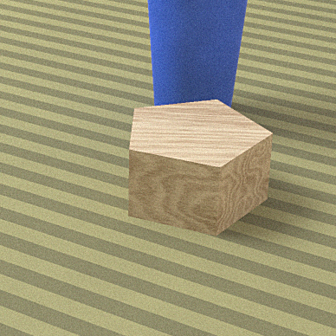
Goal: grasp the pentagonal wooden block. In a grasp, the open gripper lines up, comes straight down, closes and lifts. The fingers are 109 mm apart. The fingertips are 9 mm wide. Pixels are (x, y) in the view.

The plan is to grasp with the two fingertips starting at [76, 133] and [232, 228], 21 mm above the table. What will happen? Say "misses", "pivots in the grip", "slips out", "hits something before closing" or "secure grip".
slips out
